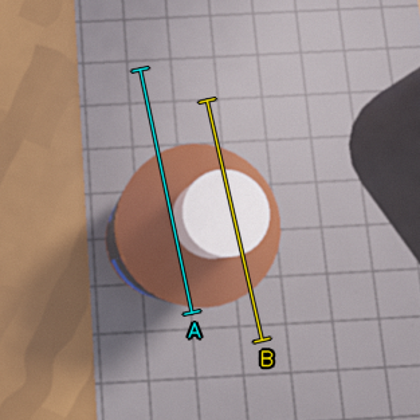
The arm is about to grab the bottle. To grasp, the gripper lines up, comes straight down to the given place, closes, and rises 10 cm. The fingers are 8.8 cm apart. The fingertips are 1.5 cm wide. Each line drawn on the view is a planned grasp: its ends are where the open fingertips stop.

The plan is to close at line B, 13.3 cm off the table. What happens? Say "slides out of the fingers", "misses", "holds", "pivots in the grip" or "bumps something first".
holds
